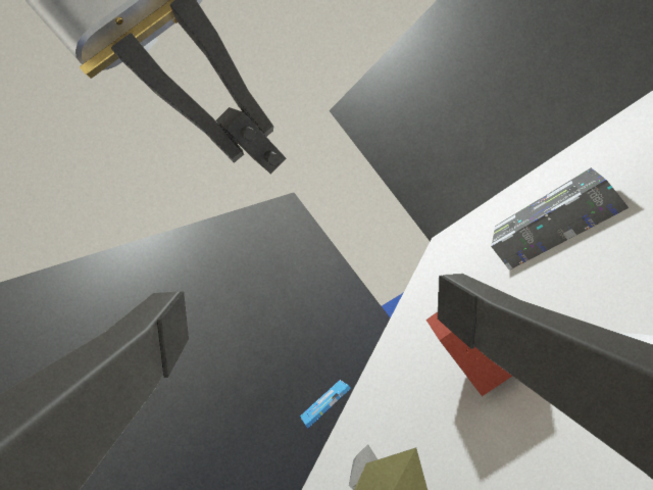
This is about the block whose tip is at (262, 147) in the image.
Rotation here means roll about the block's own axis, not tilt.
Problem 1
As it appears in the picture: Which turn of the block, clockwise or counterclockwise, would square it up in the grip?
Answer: Clockwise
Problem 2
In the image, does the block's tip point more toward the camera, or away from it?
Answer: Toward
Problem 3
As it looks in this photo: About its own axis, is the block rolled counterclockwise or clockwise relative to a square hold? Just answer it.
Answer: Counterclockwise
